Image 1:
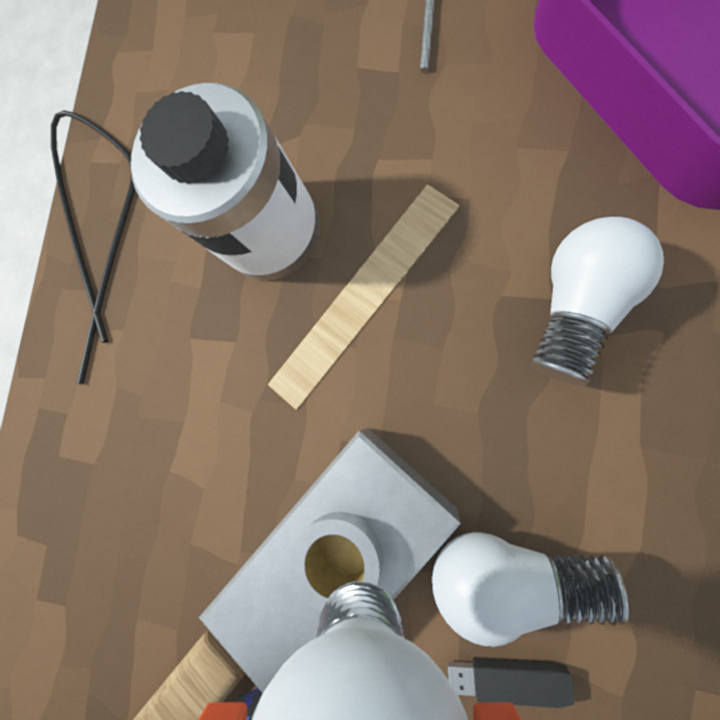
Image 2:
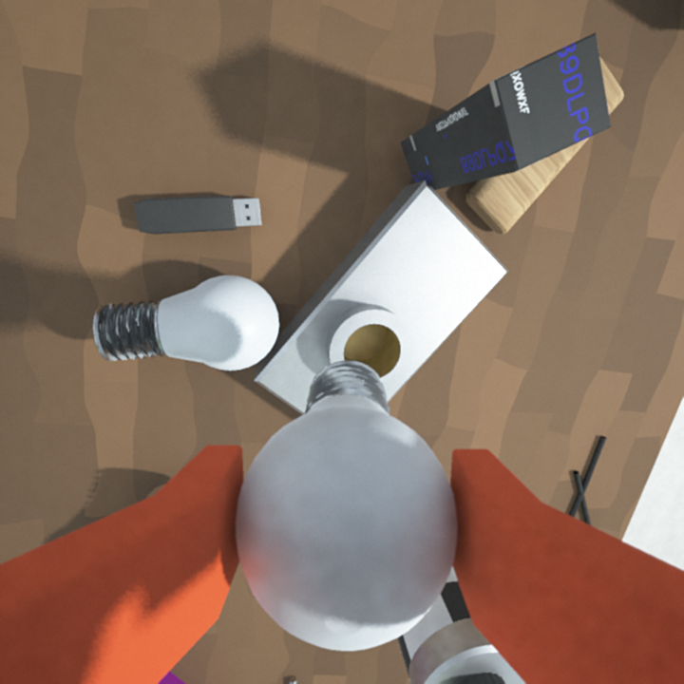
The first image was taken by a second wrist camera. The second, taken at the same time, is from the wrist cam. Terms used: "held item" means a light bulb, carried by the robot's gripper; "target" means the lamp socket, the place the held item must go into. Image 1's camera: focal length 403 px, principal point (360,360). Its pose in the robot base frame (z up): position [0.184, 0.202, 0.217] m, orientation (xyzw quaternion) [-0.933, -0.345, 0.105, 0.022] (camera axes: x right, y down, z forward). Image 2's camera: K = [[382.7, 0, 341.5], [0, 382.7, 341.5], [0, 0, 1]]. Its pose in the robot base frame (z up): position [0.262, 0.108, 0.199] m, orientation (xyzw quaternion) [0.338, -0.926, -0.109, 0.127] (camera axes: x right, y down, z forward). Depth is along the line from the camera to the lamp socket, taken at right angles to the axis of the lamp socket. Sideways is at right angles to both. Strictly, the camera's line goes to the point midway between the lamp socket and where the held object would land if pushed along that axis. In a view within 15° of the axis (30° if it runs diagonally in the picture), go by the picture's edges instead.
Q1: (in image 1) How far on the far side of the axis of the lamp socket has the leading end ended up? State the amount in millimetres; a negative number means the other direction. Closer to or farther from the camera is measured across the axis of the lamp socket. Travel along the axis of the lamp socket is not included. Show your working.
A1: Image 1: leading end at (359,622), lamp socket at (334,566)
Image 2: leading end at (347,394), lamp socket at (372,352)
Let g be the gap along the axis, d the offset away from image 1's camera, and s the offset to the right in image 1
s ≈ 16.9 mm
In image 1 it looks 8.2 mm out along the axis: 0.42 g + 0.9 d - 0.1 s = 8.2
In image 2 it looks 6.1 mm out along the axis: 0.39 g - 0.41 d - 0.82 s = 6.1
Solving: g = 42.1 mm, d = -8.6 mm
=> -8.6

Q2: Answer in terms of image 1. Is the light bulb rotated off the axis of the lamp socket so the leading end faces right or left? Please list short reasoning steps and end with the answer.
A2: Leading end at (359,622)
30 mm back along its center line: (359,684)
If it were straight, that would be at (337,687)
The difference has a component of 19.0 px right
At about 4.36 px/mm, that's 19.0 / 4.36 = 4.4 mm
Its rear end leans asin(4.4 / 30) = 8° that way, so its leading end points left
=> left

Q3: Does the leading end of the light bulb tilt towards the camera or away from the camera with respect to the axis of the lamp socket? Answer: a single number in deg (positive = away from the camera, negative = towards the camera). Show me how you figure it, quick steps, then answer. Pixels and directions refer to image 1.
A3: Leading end at (359,622)
30 mm back along its center line: (359,684)
If it were straight, that would be at (337,687)
The difference has a component of 14.0 px towards the camera
At about 4.19 px/mm, that's 14.0 / 4.19 = 3.3 mm
Its rear end leans asin(3.3 / 30) = 6° that way, so its leading end points away from the camera
=> 6

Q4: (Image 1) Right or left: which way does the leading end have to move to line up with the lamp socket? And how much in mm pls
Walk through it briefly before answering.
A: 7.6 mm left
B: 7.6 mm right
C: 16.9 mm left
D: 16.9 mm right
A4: Leading end at (359,622), lamp socket at (334,566)
Gap along the axis ≈ 42.1 mm
Pushed straight in, it lands at (378,569)
Its miss has a component of 41.2 px right
Scale that way ≈ 2.44 px/mm
Offset = 41.2 / 2.44 = 16.9 mm
=> C
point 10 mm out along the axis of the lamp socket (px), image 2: (378,359)
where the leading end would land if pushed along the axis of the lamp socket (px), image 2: (330,354)

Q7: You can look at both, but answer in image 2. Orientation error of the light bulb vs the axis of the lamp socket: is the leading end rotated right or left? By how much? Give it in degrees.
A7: right, 10 deg

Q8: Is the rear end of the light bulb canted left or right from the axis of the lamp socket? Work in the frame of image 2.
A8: left
